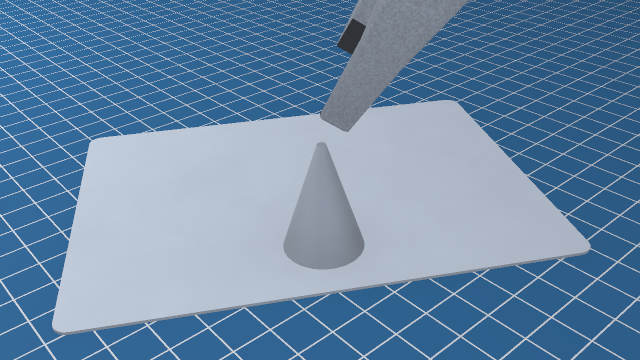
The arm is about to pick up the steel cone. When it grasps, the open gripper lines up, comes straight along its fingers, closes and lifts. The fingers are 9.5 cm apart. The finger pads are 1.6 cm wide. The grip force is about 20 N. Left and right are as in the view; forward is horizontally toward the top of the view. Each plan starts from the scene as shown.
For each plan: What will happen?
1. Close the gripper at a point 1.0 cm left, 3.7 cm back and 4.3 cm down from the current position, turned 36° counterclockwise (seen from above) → It's held firmly, and lifts cleanly.
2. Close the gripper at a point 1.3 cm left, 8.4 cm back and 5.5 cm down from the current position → A finger hits the steel cone on the way in.
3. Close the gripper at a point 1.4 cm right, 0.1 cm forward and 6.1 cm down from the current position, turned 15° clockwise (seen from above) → A finger hits the steel cone on the way in.
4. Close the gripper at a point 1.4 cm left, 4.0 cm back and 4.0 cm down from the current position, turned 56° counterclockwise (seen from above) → It's held firmly, and lifts cleanly.
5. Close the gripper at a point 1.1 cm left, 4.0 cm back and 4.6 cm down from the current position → It's held firmly, and lifts cleanly.
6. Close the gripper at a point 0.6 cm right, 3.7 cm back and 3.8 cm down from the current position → The fingers miss it, and close on air.
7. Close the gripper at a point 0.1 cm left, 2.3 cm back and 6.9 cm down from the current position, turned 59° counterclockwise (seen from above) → A finger catches its edge, and pushes it aside.
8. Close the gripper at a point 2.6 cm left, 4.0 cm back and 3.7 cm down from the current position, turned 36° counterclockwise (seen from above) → It slips out of the fingers as they lift.
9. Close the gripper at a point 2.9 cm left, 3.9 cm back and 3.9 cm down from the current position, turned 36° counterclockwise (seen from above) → It slips out of the fingers as they lift.
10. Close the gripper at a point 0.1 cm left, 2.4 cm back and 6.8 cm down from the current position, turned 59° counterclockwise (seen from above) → It slips out as the fingers close.
